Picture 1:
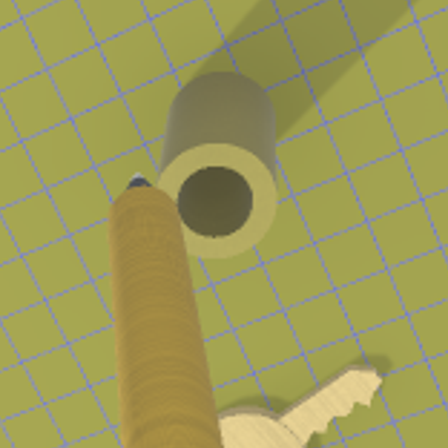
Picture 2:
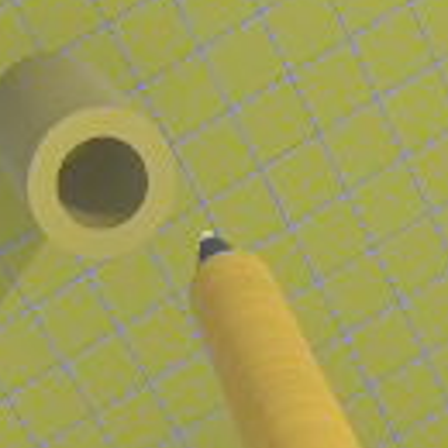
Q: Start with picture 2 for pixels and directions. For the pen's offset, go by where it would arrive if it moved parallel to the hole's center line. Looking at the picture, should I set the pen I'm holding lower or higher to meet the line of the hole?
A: higher

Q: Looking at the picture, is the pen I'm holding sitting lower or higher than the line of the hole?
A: lower

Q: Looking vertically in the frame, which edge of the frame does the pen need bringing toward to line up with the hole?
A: The top edge

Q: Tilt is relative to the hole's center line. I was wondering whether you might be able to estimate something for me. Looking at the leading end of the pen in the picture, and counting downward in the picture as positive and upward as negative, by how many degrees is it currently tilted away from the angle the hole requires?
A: -3.0°

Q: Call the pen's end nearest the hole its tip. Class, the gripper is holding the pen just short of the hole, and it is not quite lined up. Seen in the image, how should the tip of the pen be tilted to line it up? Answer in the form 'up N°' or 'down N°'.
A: down 3.0°

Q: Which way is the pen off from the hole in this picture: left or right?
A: right

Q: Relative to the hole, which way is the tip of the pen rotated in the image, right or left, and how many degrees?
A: Right, 5.5 degrees
